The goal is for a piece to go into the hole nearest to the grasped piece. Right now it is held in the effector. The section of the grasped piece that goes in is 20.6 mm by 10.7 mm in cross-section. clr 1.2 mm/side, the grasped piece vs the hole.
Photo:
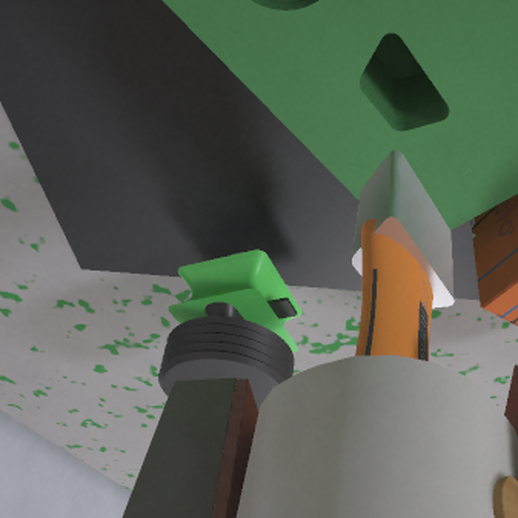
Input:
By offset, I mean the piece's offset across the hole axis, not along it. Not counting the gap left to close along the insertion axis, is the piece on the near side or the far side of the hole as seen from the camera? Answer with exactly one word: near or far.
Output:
near
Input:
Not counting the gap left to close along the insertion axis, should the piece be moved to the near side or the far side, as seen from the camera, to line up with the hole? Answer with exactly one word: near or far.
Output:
far
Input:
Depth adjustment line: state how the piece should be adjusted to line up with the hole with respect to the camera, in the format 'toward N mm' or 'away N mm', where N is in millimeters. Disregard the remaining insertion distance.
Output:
away 1 mm
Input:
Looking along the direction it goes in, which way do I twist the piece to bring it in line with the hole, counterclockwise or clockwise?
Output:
Twist it 5° counterclockwise.
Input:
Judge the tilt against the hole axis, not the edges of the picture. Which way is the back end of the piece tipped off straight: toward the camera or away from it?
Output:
The back end is tipped toward the camera.
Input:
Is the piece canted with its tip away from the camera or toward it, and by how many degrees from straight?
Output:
Tip away from the camera, 5°
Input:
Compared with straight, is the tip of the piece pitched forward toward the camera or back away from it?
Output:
The tip is pitched back away from the camera.
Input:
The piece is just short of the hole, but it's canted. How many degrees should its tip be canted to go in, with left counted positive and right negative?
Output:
+2°
